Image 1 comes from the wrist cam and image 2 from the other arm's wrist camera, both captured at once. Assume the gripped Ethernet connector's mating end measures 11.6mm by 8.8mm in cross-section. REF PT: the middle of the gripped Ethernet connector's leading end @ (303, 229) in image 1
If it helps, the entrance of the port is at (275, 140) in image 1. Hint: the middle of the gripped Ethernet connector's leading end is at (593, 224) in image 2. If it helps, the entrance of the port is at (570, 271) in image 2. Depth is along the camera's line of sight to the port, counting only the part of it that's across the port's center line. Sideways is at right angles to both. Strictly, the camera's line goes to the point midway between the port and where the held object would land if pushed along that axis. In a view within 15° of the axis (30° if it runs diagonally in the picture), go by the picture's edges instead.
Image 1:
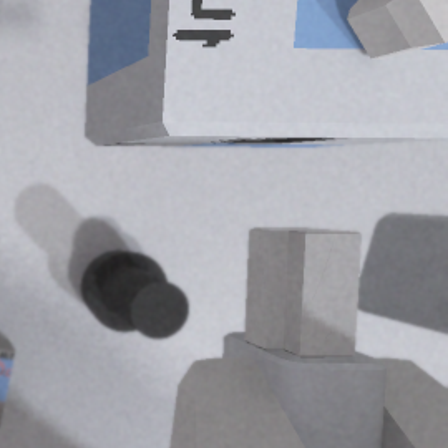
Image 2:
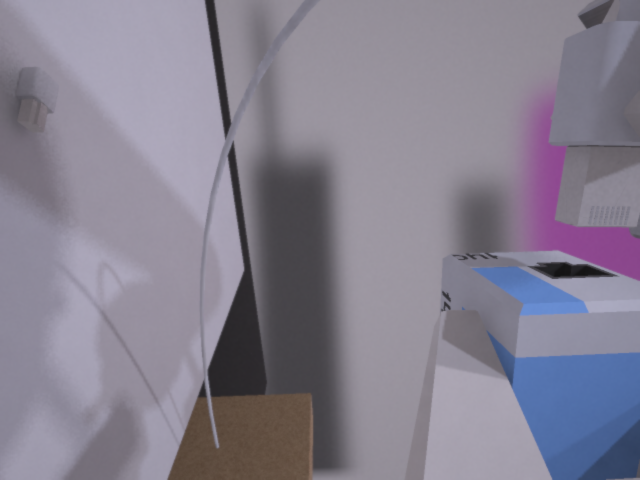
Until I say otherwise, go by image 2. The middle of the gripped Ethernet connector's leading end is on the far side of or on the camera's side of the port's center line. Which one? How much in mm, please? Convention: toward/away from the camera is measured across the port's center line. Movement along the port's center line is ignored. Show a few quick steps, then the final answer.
Image 2: tip at (593, 224), port at (570, 271)
Image 1: tip at (303, 229), port at (275, 140)
Let g be the gap along the axis, d the offset away from image 2's camera, and s the offset to the right in image 2
s ≈ 2.8 mm
In image 2 it looks 9.8 mm out along the axis: 0.96 g + 0.26 d = 9.8
In image 1 it looks 3.8 mm across the axis (right is positive): -0.38 d + 0.93 s = 3.8
Solving: g = 11.1 mm, d = -3.1 mm
Answer: camera's side, 3.1 mm

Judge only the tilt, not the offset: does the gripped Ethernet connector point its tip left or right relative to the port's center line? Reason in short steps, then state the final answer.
Tip at (593, 224)
30 mm back along its center line: (624, 59)
If it were straight, that would be at (616, 60)
The difference has a component of 8.6 px right
At about 7.14 px/mm, that's 8.6 / 7.14 = 1.2 mm
Its rear end leans asin(1.2 / 30) = 2° that way, so its tip points left
Answer: left
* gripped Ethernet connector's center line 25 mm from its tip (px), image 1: (293, 421)
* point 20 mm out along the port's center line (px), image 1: (263, 298)
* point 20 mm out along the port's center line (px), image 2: (582, 177)
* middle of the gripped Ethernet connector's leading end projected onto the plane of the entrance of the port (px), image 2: (586, 277)
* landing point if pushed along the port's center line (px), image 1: (310, 140)

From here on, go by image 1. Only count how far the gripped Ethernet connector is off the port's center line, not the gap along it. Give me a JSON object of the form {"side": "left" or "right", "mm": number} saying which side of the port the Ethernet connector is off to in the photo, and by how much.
{"side": "right", "mm": 3.7}
